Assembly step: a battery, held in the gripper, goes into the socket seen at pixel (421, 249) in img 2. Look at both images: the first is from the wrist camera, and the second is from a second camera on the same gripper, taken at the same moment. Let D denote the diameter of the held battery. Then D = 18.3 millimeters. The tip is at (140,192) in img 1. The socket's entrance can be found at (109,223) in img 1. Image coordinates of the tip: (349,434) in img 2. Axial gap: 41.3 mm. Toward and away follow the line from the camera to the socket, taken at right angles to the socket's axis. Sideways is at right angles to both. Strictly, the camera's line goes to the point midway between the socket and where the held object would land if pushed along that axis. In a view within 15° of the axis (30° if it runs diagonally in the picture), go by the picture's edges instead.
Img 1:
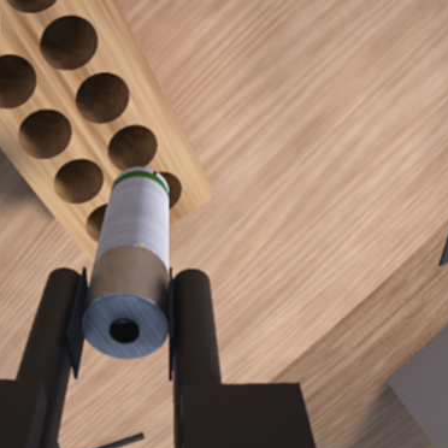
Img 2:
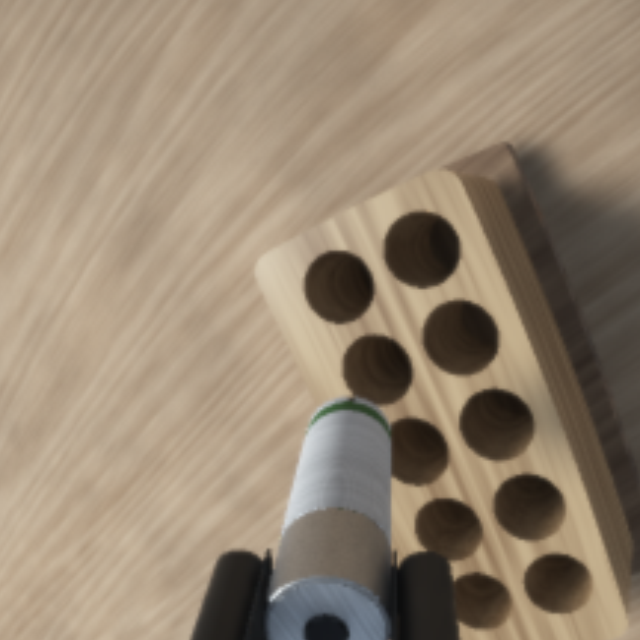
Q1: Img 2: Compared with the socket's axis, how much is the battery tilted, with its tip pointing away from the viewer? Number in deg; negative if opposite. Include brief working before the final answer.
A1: Tip at (349,434)
50 mm back along its center line: (333,567)
If it were straight, that would be at (233,536)
The difference has a component of 56.4 px toward the viewer
At about 5.03 px/mm, that's 56.4 / 5.03 = 11.2 mm
Its tail end leans asin(11.2 / 50) = 13° that way, so its tip points away from the viewer
Final answer: 13

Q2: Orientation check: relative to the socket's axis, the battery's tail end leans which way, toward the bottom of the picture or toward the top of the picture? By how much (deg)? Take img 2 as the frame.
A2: 14° down

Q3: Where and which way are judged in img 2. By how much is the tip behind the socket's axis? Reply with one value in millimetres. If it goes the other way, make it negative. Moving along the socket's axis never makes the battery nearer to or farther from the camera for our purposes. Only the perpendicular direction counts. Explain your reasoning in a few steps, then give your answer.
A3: Img 2: tip at (349,434), socket at (421,249)
Img 1: tip at (140,192), socket at (109,223)
Let g be the gap along the axis, d the offset away from img 2's camera, and s the offset downward in img 2
s ≈ 30.1 mm
In img 2 it looks 24.2 mm out along the axis: 0.29 g + 0.92 d - 0.27 s = 24.2
In img 1 it looks -5.3 mm out along the axis: 0.57 g - 0.24 d - 0.79 s = -5.3
Solving: g = 41.7 mm, d = 22.0 mm
Final answer: 22.0
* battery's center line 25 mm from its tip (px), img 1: (135,231)
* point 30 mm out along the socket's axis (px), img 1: (126,265)
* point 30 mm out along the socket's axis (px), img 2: (381,258)
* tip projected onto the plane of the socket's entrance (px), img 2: (406,386)
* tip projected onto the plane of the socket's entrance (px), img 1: (111,143)
